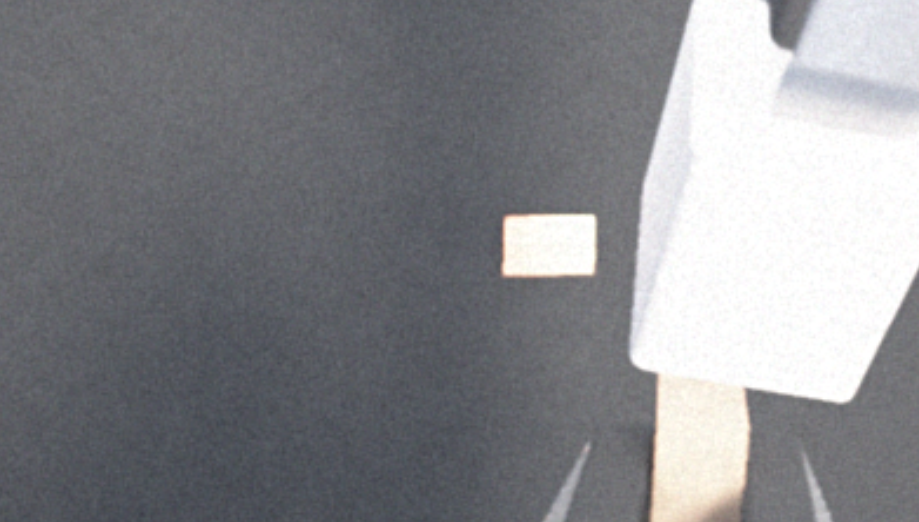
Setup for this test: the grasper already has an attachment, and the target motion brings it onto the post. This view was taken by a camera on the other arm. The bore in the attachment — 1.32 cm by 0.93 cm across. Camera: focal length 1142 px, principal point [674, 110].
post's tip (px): [701, 394]
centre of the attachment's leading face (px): [741, 283]
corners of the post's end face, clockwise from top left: [659, 365], [740, 370], [748, 426], [658, 421]
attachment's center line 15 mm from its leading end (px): [784, 165]
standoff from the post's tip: 13.6 mm
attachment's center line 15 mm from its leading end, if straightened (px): [753, 125]
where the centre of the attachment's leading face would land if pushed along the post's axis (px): [730, 418]
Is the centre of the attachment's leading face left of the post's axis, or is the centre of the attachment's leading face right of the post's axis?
right
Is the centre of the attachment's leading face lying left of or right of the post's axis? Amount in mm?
3.0 mm right
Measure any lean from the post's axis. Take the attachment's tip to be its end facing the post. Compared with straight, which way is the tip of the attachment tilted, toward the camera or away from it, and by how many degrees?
Away from the camera, 26°
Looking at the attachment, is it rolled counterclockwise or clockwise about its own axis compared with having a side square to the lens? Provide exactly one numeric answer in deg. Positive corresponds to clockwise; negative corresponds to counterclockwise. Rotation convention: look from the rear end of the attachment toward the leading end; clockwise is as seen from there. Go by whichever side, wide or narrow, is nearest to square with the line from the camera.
-15
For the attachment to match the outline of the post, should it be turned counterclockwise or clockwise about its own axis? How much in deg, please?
2 deg clockwise
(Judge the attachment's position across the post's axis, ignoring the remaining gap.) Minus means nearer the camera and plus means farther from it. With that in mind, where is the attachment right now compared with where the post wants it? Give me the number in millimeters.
-4.5 mm
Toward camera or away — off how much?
4.5 mm toward the camera.
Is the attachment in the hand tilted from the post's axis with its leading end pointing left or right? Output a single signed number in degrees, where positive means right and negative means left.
-11
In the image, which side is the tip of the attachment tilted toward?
Left
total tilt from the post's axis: 28 deg
